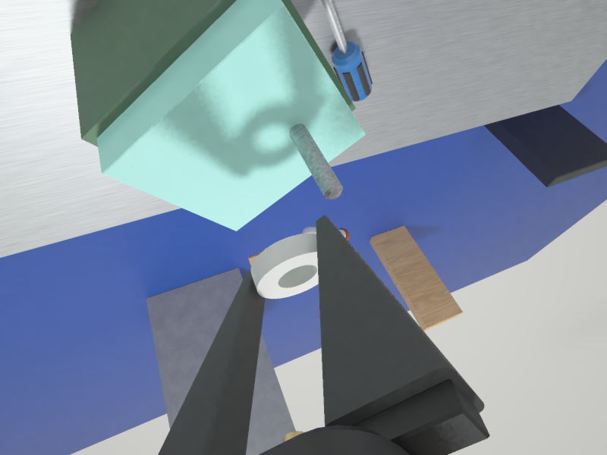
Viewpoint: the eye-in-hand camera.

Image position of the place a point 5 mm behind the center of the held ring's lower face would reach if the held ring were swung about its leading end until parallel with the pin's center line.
[294, 268]
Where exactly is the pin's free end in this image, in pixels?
[335, 194]
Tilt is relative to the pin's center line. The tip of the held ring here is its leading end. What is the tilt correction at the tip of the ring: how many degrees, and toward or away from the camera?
2° toward the camera
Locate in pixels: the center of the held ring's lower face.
[290, 258]
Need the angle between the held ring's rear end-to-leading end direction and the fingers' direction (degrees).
35°
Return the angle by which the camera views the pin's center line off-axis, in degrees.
59°
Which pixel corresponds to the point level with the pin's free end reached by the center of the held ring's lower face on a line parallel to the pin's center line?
[281, 238]
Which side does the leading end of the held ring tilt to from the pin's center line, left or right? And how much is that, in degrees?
right, 1°
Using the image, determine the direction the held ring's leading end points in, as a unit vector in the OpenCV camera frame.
[-0.37, -0.77, 0.52]
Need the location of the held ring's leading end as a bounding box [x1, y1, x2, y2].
[250, 233, 327, 280]
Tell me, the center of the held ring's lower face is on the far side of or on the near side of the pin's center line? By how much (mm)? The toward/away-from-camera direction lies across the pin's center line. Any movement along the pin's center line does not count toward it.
far side, 12.5 mm
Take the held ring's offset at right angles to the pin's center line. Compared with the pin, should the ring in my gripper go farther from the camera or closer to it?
It should go closer to the camera.
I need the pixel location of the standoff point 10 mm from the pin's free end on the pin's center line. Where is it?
[346, 213]
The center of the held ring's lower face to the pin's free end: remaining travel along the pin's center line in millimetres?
10.5 mm
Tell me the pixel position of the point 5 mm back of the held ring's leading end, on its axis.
[294, 268]
